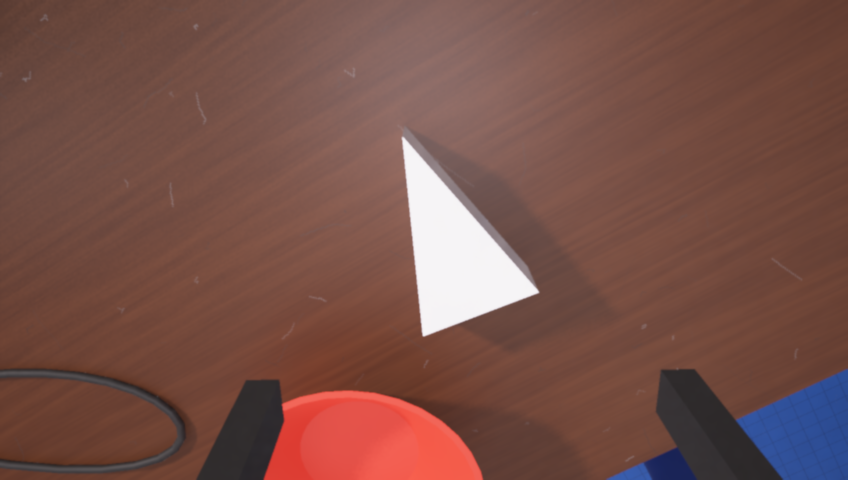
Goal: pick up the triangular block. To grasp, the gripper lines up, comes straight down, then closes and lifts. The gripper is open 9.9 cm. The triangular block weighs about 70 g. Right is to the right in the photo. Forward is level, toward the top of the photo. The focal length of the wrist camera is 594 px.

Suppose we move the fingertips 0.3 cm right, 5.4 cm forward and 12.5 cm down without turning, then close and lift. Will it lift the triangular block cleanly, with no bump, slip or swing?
Yes.

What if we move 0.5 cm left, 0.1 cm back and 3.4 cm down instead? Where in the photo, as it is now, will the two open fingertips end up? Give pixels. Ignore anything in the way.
[291, 337] and [599, 329]

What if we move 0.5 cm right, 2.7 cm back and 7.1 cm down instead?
[341, 350] and [592, 344]

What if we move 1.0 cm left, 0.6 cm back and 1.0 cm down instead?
[259, 393] and [606, 385]

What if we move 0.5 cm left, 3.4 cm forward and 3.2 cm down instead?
[282, 237] and [614, 228]

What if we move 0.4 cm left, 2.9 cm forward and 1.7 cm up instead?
[241, 329] and [683, 317]

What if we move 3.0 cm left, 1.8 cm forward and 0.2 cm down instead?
[164, 333] and [545, 323]

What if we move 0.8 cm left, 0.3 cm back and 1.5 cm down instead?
[268, 374] and [608, 366]
